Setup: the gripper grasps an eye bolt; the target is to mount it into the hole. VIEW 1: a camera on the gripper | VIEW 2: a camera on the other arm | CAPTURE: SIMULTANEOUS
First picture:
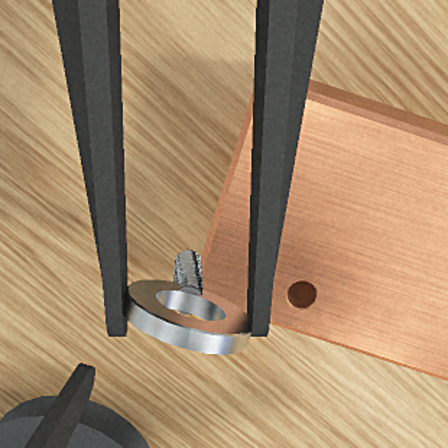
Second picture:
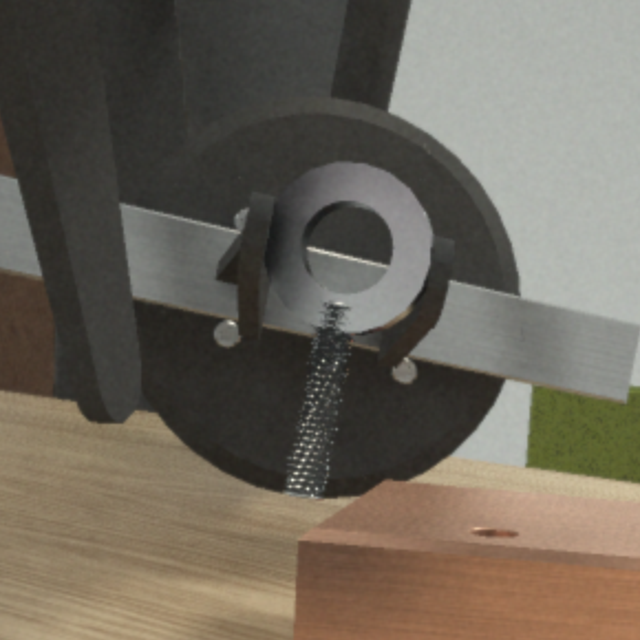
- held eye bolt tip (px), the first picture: (188, 262)
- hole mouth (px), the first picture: (301, 295)
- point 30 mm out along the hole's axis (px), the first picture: (303, 356)
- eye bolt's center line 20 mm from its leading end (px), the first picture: (188, 289)
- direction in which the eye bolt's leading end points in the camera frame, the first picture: [0.00, -0.42, 0.91]
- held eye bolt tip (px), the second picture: (303, 496)
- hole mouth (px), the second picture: (493, 532)
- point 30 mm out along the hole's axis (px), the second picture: (509, 312)
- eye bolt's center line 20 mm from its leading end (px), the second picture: (330, 354)
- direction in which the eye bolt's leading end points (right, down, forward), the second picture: [-0.19, 0.98, 0.03]
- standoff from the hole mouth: 2.6 mm
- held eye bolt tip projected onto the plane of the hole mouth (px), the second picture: (302, 515)
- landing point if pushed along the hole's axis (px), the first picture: (189, 258)
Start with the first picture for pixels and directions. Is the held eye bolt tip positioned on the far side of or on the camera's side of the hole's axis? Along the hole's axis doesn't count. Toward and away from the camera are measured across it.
camera's side
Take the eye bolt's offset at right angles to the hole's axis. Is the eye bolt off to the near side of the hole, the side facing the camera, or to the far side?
near
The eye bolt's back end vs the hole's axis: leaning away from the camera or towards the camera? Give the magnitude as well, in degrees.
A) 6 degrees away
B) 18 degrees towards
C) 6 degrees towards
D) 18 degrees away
C
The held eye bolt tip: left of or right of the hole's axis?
left
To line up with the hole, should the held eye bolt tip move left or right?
right
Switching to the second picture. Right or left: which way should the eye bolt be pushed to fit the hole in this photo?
It should be pushed to the right.
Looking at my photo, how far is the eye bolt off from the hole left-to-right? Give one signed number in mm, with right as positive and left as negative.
-26.2 mm
